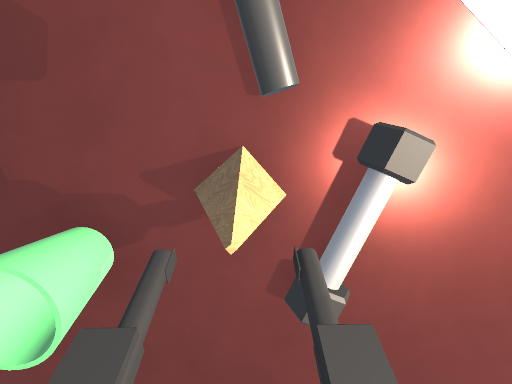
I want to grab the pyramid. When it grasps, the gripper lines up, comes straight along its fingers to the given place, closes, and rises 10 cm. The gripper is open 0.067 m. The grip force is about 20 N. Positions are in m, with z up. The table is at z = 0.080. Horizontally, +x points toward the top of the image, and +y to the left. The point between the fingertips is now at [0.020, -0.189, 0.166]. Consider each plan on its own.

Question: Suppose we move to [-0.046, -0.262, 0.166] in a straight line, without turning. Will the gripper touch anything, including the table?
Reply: No

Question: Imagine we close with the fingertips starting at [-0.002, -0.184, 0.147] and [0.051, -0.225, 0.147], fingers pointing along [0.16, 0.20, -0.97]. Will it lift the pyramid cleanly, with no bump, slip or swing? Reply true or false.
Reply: false

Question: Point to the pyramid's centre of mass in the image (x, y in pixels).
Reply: [238, 201]
